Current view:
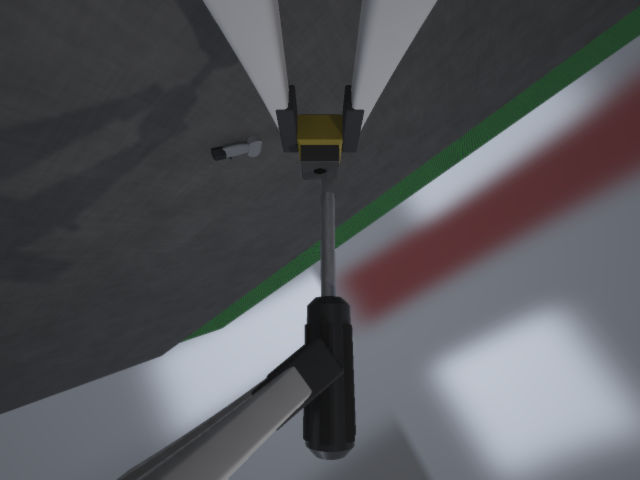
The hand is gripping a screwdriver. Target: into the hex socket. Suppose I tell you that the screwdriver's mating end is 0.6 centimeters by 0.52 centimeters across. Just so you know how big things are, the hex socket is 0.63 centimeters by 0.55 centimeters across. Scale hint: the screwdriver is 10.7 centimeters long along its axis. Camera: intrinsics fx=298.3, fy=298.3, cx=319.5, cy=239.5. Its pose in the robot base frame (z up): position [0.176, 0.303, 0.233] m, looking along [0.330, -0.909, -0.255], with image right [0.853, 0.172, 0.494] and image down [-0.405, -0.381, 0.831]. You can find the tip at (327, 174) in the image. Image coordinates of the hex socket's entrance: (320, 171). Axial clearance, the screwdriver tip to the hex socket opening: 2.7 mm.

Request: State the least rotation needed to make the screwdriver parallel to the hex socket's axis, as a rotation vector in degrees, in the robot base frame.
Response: [4, 1, 2]
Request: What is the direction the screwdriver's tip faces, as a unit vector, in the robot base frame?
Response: [0.49, 0.06, -0.87]
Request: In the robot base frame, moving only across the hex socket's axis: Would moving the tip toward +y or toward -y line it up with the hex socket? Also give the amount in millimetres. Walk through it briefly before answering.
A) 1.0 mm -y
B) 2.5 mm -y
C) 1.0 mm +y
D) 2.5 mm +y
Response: Move to the right ≈ -3.2 mm, along [0.85, 0.18, 0.49]
Move further from the camera ≈ 2.0 mm, along [0.23, -0.97, -0.03]
y: -3.2 × 0.18 + 2.0 × -0.97 = -2.5 mm
So: B
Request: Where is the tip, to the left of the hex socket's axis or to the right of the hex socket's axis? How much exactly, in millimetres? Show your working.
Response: Tip at (327, 174), hex socket at (320, 171)
Gap along the axis ≈ 2.7 mm
Pushed straight in, it lands at (327, 169)
Its miss has a component of 7.0 px to the right
Scale that way ≈ 2.19 px/mm
Offset = 7.0 / 2.19 = 3.2 mm
So: right, 3.2 mm
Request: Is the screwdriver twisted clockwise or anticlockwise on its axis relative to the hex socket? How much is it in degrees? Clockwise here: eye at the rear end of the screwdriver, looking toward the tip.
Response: Unclear from this view: somewhere between 12° clockwise and 23° anticlockwise. A closer look or another angle would help.
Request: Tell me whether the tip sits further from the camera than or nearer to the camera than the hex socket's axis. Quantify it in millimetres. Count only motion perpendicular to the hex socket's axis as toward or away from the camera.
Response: nearer, 2.0 mm
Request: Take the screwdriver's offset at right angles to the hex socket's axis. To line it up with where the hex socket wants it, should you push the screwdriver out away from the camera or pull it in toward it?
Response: Push out
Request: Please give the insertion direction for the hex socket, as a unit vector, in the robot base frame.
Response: [0.47, 0.14, -0.87]
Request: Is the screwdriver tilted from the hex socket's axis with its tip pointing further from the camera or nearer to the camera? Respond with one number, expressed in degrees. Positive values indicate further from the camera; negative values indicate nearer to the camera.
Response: 5
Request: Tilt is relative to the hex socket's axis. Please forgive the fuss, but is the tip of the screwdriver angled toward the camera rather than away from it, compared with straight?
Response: No
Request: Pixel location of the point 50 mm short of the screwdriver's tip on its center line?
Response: (328, 285)
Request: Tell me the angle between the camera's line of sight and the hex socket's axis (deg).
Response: 63°
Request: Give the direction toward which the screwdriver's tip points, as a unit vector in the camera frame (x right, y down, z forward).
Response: [0.00, -0.95, 0.33]
